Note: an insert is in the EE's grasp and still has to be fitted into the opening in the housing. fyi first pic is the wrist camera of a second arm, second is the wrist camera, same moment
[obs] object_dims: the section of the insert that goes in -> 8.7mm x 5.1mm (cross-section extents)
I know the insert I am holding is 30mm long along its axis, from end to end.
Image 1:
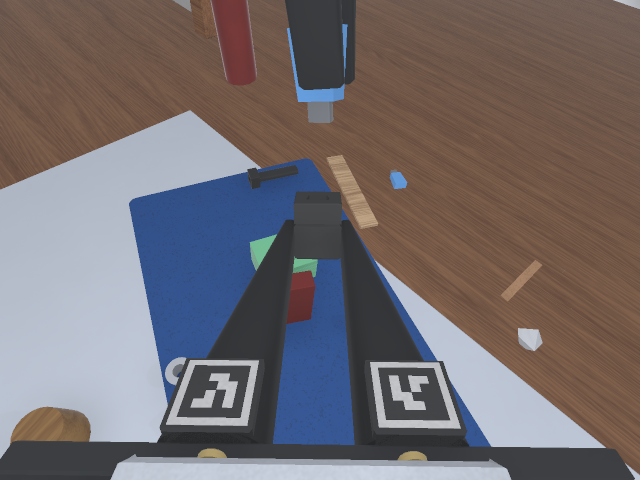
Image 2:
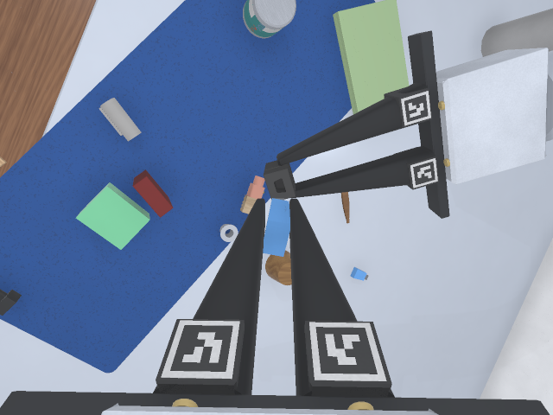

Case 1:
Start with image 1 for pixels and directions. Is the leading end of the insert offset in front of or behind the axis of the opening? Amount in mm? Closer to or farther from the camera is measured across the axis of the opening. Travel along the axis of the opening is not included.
0.5 mm in front
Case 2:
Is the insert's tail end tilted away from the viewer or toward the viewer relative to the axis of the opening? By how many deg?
1.2° away
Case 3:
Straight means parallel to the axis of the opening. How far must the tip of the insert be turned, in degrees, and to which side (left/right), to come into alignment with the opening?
3.6 degrees, left
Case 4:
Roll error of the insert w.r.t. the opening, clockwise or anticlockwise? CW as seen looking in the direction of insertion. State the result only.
Clockwise
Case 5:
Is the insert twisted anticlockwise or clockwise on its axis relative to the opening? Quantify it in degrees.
27.5° clockwise
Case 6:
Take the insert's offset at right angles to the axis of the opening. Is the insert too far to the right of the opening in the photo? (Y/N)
Y
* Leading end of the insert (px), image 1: (322, 121)
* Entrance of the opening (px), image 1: (318, 197)
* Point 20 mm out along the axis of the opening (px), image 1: (318, 145)
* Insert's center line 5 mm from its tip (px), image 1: (321, 107)
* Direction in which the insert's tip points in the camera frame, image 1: [0.06, 0.92, 0.40]
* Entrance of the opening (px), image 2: (279, 186)
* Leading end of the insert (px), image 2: (278, 204)
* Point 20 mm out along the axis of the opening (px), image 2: (278, 200)
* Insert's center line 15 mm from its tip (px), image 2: (277, 220)
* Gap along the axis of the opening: 28.6 mm
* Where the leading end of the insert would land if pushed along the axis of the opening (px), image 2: (279, 184)
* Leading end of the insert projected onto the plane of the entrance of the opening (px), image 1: (321, 197)
